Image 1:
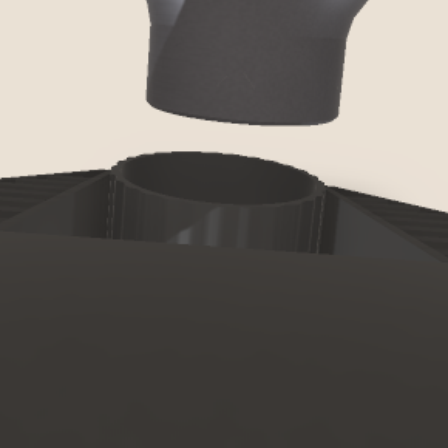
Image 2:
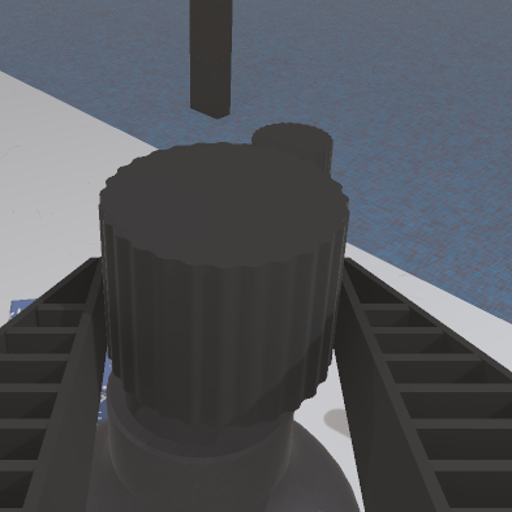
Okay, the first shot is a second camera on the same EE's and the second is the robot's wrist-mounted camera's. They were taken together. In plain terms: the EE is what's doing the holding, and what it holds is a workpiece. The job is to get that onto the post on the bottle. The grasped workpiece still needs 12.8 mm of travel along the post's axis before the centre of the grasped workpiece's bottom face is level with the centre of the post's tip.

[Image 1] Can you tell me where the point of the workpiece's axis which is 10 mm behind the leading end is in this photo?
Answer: (214, 224)
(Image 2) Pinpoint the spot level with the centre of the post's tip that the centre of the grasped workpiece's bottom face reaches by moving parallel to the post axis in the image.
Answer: (218, 393)
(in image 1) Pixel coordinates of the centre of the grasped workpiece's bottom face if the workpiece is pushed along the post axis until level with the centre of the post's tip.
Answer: (223, 109)
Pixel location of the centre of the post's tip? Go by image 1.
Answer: (241, 109)
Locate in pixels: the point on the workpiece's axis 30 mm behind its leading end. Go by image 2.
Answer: (223, 201)
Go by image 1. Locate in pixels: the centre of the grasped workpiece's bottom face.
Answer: (218, 174)
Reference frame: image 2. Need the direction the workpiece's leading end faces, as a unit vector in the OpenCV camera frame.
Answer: [-0.01, 0.89, 0.45]
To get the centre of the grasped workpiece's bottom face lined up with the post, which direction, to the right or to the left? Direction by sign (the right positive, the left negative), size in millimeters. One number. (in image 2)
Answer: -3.5
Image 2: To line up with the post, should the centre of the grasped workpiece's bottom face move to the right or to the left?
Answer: left
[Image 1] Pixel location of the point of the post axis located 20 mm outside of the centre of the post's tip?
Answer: (233, 208)
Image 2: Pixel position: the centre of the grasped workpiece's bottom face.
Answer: (219, 341)
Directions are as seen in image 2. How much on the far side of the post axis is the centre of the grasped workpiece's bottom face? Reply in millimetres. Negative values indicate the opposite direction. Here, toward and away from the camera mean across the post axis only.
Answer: -2.4
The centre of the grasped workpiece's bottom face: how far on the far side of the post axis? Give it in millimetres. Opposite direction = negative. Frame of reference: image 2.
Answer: -2.4
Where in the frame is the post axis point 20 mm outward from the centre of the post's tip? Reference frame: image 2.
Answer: (201, 301)
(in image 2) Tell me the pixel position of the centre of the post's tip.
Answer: (200, 383)
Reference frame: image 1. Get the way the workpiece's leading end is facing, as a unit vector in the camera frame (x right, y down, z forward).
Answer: [0.09, -0.99, -0.14]
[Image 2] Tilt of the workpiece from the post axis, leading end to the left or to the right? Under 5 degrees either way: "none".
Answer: none
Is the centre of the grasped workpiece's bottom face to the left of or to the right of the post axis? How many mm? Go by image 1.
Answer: left, 3.3 mm
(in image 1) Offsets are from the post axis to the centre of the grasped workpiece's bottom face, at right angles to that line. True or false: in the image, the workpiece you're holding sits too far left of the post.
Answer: True
